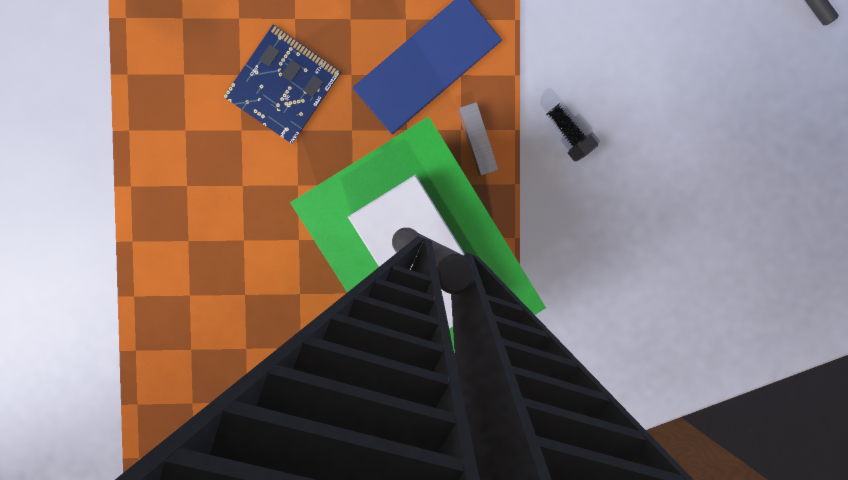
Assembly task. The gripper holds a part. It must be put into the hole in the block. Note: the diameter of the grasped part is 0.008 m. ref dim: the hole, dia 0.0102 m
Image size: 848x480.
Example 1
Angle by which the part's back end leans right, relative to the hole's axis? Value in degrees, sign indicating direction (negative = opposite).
+8
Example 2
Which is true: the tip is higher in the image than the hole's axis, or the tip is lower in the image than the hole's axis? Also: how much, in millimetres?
Higher, 1 mm
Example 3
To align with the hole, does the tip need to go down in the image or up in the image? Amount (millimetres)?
Down, 1 mm
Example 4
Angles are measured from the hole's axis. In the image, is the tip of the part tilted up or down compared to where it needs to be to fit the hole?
up
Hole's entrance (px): [406, 241]
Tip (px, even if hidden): [407, 242]
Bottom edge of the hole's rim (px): [406, 256]
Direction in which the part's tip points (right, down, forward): [-0.17, -0.09, 0.98]
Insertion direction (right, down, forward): [-0.04, -0.04, 1.00]
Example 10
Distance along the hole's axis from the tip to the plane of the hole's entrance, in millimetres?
Can't tell exactly from nearly end-on: roughly 18 to 38 mm. A side view would settle it.
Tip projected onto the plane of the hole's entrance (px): [407, 239]
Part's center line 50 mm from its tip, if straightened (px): [410, 252]
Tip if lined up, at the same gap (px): [406, 245]
